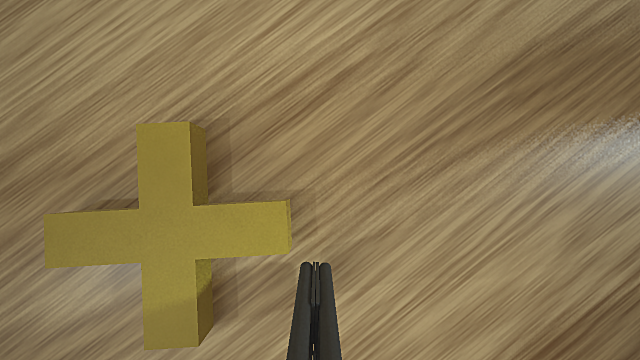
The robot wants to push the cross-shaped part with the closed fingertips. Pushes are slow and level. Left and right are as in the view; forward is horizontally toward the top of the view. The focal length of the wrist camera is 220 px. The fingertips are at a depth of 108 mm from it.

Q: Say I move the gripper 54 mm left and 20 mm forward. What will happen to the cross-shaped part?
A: It slides, and turns counterclockwise by about 15° (seen from above).

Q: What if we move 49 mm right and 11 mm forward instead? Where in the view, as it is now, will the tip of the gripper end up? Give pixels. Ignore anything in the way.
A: [414, 261]
